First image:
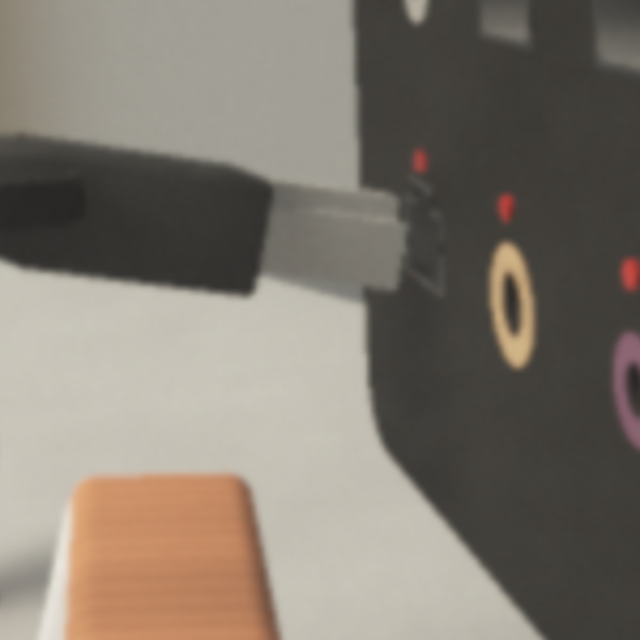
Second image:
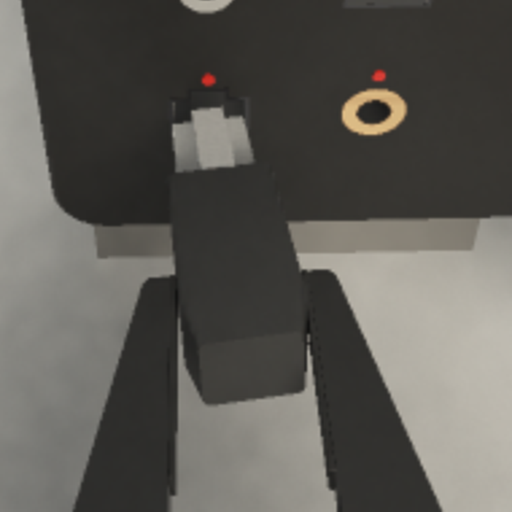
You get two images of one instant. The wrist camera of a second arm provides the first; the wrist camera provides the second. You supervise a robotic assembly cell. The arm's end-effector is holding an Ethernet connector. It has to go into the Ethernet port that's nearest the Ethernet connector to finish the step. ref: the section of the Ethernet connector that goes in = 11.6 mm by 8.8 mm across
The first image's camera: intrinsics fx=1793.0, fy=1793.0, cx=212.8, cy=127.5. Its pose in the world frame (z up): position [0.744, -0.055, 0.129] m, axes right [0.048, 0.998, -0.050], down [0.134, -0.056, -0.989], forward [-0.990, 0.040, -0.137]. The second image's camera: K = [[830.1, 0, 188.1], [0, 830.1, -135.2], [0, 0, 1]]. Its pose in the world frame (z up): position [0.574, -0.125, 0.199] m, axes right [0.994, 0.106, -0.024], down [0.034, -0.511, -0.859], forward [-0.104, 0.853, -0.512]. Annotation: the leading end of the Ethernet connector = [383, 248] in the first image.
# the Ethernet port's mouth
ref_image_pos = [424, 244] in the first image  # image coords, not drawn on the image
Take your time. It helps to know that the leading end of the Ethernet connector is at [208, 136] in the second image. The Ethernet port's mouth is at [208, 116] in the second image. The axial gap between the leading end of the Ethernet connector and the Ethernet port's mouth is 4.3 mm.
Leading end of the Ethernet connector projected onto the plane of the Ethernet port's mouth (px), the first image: [424, 245]
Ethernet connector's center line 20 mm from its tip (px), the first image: [197, 223]
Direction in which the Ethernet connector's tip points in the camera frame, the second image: [-0.09, -0.30, 0.95]
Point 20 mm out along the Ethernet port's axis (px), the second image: [212, 220]
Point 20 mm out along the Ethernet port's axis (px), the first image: [232, 260]
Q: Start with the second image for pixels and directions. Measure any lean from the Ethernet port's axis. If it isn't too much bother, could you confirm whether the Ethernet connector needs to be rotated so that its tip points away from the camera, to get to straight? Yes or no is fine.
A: No
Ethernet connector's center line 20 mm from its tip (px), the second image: [225, 222]
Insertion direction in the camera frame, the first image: [0.99, -0.07, 0.15]
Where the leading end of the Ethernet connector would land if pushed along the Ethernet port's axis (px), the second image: [207, 116]
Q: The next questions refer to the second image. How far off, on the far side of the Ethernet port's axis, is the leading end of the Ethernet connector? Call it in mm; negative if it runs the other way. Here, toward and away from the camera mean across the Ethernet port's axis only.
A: 0.1
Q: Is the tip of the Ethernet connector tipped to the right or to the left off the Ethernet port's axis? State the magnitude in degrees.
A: Left, 5.4°
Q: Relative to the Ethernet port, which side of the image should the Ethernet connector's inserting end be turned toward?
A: Right
